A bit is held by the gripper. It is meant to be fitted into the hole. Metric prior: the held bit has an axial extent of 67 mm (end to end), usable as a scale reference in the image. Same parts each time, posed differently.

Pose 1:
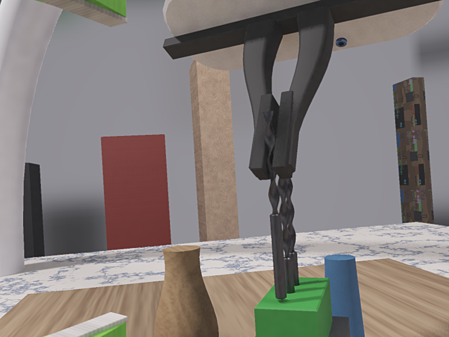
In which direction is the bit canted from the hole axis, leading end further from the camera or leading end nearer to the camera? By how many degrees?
0°

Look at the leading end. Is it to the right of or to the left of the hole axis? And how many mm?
1.0 mm left

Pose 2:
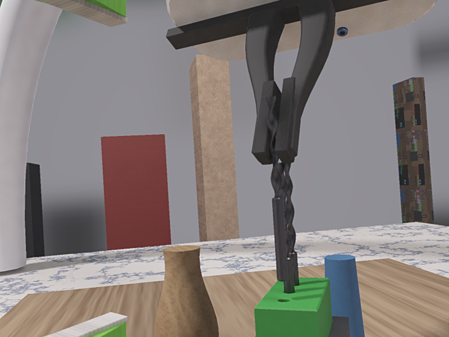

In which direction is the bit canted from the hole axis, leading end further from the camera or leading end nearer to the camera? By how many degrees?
0°

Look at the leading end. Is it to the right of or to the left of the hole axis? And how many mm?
0.0 mm

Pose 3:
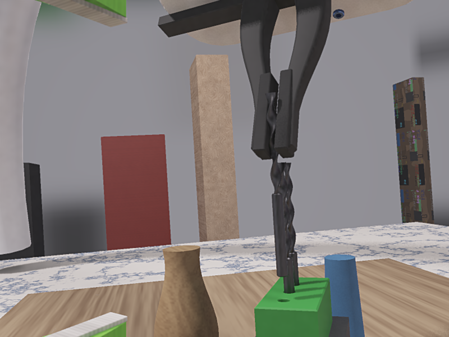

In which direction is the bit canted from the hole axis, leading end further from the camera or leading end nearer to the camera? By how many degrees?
0°

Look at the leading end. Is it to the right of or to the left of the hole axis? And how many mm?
0.0 mm

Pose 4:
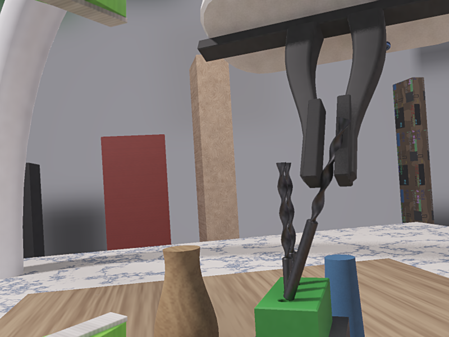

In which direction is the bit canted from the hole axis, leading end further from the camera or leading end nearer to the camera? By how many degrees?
8° further

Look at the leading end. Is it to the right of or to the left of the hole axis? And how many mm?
1.6 mm right

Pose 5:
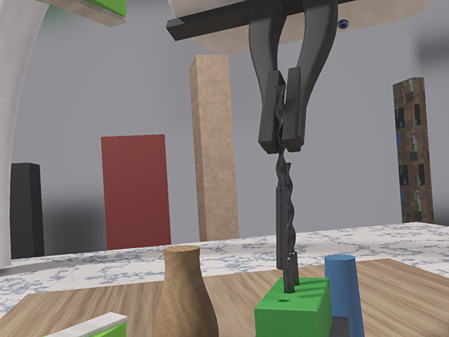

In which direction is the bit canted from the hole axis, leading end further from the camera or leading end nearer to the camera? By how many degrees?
1° further

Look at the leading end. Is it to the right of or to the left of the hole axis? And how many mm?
0.0 mm
